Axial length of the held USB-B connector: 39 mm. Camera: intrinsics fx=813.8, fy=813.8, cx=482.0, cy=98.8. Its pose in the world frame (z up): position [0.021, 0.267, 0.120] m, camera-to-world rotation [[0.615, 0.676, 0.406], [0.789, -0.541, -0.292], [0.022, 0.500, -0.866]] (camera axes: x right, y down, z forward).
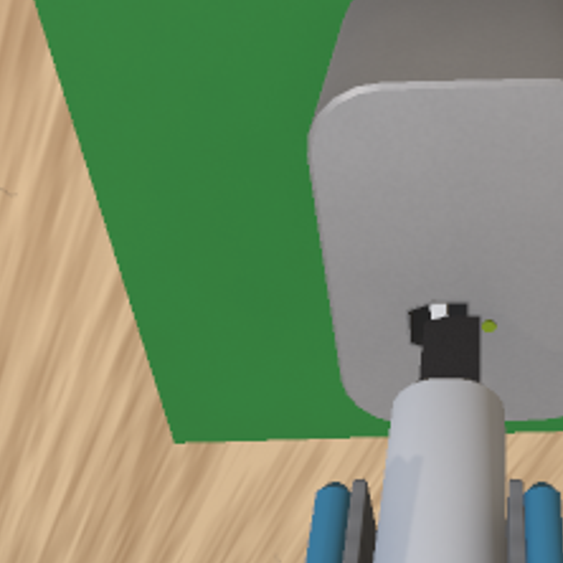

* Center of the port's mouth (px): (439,326)
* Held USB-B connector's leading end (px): (453,335)
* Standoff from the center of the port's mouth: 3 mm
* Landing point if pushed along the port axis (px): (453,318)

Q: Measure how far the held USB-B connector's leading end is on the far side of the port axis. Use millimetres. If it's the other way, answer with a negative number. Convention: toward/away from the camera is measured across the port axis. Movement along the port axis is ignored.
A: -1

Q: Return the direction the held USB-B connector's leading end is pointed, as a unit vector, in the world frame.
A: [-0.01, 0.05, -1.00]

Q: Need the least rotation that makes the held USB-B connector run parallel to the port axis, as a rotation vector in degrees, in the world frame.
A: [-3, 0, 0]
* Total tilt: 3°
